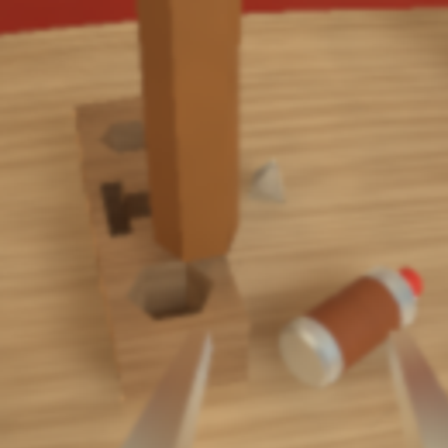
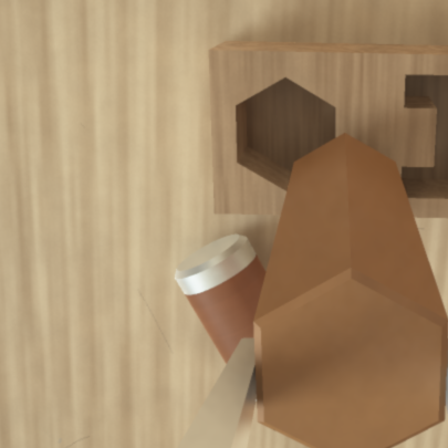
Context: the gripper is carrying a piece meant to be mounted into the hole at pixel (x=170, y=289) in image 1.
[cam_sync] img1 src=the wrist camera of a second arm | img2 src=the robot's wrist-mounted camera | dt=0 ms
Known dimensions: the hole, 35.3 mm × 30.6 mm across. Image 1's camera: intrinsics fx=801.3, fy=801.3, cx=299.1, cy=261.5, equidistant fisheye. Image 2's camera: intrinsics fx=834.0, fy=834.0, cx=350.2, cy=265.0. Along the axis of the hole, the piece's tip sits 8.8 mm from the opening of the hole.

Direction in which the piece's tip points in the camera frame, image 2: [-0.01, -0.31, 0.95]
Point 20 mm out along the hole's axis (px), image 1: (168, 250)
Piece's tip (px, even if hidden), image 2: (344, 189)
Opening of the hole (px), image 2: (285, 135)
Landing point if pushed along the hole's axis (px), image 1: (197, 252)
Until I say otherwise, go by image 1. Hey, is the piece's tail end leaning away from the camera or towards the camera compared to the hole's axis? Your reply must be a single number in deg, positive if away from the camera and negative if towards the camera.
1
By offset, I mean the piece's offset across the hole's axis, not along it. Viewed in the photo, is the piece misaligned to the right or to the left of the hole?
Right
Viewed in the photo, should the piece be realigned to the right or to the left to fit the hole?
Left
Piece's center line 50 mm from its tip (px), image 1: (192, 130)
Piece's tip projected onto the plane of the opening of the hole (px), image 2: (345, 182)
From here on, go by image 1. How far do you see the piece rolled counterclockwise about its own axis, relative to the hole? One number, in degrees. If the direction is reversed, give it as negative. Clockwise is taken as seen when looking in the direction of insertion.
1
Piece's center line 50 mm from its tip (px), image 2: (346, 235)
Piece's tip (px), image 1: (197, 236)
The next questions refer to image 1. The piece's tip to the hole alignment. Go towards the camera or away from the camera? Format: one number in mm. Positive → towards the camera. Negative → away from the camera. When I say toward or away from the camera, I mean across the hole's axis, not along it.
20.7
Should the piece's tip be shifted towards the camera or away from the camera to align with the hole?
Towards
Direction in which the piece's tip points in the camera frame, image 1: [-0.05, 0.75, 0.66]
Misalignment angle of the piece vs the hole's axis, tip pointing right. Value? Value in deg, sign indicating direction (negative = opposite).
1
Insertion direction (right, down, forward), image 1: [-0.07, 0.74, 0.67]
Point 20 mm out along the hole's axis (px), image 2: (280, 148)
